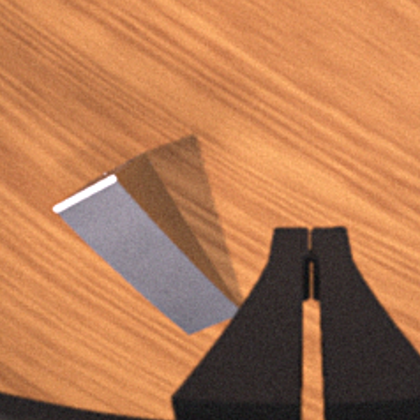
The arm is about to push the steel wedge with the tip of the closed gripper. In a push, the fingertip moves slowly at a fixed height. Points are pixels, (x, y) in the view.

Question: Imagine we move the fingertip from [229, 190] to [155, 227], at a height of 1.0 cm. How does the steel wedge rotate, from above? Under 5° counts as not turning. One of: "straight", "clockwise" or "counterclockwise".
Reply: straight
